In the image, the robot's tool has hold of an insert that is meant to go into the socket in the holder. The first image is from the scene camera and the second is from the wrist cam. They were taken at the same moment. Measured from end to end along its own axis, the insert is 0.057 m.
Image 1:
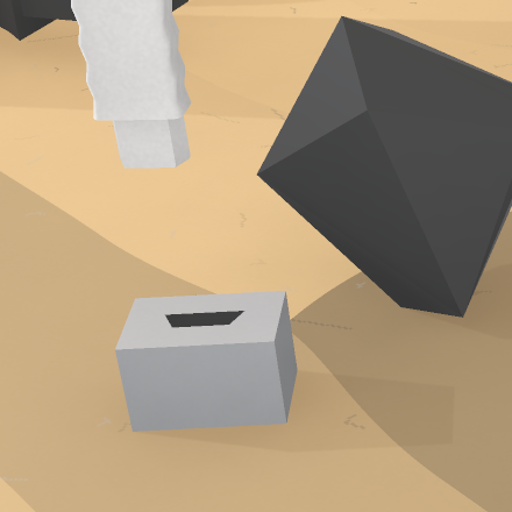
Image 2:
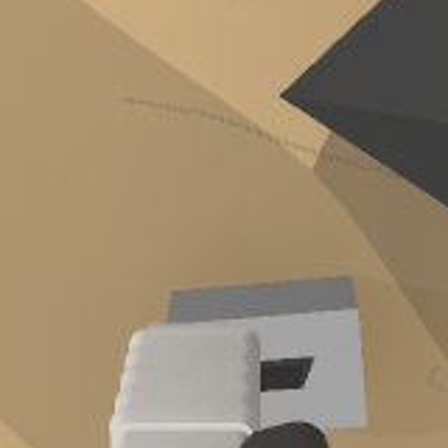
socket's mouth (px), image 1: [202, 319]
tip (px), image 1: [152, 163]
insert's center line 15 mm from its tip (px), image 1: [135, 71]
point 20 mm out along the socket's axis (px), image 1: [181, 201]
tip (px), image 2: [198, 336]
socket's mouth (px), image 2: [266, 375]
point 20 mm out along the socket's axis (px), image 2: [267, 436]
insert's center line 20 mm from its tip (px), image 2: [190, 400]
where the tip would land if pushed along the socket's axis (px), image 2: [204, 283]
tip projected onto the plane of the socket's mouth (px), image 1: [174, 281]
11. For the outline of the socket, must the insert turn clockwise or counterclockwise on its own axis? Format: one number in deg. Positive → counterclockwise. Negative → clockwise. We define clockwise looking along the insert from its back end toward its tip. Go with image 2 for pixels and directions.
+5
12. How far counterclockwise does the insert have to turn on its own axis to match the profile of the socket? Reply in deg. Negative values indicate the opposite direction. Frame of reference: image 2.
+5
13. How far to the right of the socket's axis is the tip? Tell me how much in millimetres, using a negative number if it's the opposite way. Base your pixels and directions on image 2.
-8.2
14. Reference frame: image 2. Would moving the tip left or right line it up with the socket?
right
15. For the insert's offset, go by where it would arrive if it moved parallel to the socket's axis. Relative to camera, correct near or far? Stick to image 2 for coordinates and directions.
Far
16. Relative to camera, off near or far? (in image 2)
Near
